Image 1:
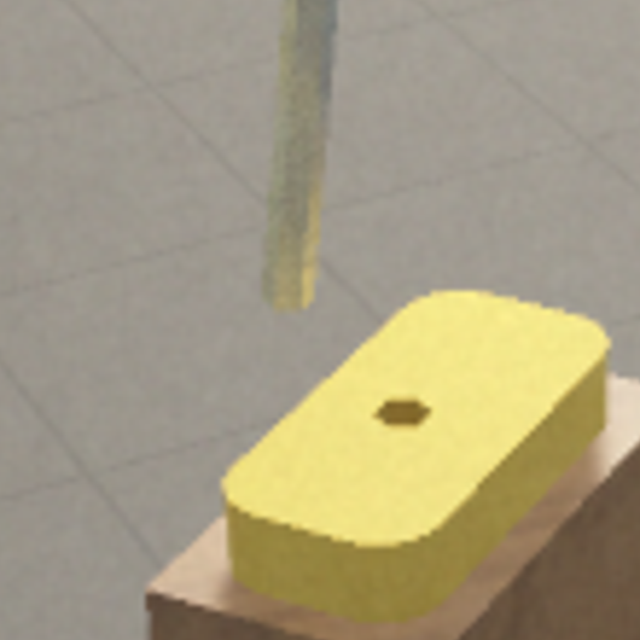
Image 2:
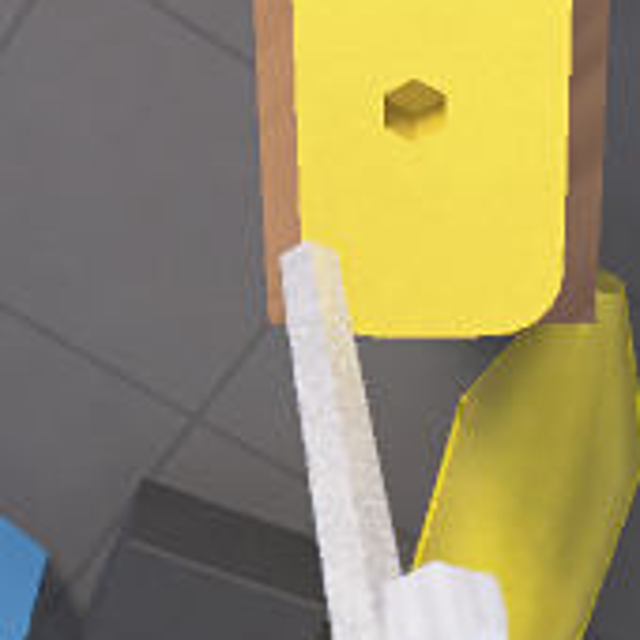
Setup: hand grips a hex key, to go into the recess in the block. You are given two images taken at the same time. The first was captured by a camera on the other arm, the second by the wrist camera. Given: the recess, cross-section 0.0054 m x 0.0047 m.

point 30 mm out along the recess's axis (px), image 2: [413, 312]
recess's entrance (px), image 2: [414, 110]
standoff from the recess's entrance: 12.9 mm
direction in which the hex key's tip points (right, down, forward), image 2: [-0.14, -0.41, 0.90]
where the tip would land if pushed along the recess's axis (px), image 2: [318, 184]
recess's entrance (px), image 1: [402, 412]
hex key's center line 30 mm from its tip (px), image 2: [352, 521]
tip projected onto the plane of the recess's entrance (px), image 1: [294, 427]

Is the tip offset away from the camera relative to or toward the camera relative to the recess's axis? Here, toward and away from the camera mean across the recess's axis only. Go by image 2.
away

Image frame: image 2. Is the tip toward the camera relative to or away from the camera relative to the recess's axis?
away
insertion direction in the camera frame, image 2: [0.00, -0.41, 0.91]
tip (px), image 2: [309, 266]
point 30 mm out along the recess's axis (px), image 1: [390, 113]
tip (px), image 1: [287, 300]

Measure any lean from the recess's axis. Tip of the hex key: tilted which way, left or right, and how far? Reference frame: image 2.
8° to the left

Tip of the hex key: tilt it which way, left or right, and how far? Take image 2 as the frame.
8° to the right
